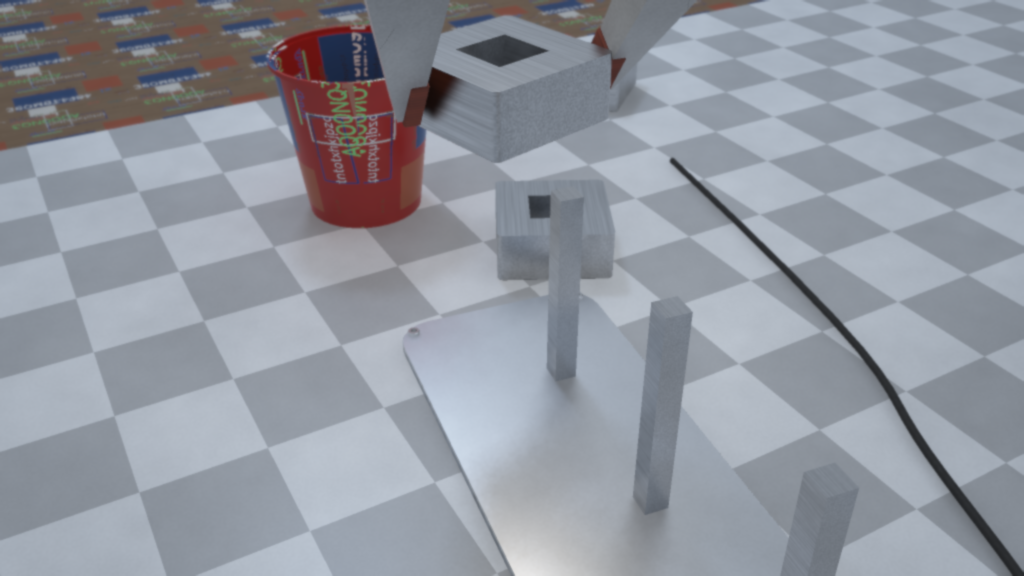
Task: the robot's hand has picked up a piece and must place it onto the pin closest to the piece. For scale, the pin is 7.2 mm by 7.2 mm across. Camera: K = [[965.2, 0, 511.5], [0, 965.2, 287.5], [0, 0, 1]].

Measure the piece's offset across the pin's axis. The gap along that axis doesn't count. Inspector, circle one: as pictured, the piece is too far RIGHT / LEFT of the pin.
Left
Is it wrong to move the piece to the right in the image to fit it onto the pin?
No
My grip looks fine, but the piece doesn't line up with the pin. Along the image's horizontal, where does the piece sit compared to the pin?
To the left of it.
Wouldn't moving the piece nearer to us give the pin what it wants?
Yes
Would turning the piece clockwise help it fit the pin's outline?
Yes.
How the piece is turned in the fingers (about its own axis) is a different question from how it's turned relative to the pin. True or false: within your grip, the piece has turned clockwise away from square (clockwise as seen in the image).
False
